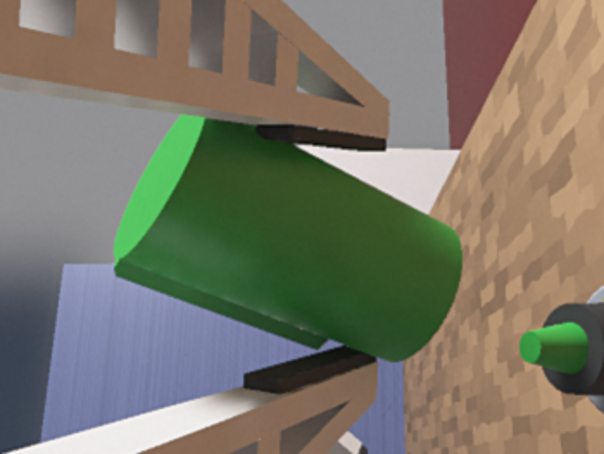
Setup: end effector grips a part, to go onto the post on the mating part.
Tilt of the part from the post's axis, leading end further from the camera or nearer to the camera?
Nearer
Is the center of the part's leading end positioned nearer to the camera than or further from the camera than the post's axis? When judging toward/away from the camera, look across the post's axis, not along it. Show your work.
Leading end at (416, 291), post at (529, 347)
Gap along the axis ≈ 11.2 mm
Pushed straight on, it lands at (486, 297)
Its miss has a component of 45.5 px further from the camera
Scale that way ≈ 5.27 px/mm
Offset = 45.5 / 5.27 = 8.6 mm
So: Further
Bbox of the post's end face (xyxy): [518, 331, 540, 363]
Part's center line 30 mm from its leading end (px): (182, 185)
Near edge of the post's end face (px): (540, 348)
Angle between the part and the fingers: 38°
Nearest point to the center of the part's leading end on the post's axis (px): (457, 345)
